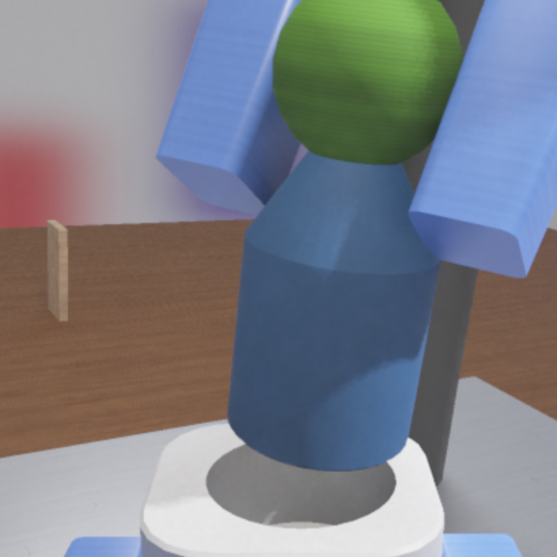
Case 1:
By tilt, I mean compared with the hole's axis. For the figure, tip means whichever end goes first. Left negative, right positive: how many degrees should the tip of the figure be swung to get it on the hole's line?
6.9°
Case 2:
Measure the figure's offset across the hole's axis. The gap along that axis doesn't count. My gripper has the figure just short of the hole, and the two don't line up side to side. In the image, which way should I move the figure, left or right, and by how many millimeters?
Left, 1.7 mm
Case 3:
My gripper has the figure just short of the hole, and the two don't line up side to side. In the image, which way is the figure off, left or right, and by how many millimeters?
Right, 1.7 mm
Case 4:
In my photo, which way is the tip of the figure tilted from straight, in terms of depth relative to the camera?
Away from the camera
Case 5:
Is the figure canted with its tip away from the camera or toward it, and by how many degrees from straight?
Tip away from the camera, 2.4°
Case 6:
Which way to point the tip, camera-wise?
Toward the camera.
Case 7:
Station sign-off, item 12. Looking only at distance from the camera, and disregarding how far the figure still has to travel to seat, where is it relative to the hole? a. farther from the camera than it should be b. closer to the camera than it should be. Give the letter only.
a
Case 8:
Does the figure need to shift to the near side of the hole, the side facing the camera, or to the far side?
near
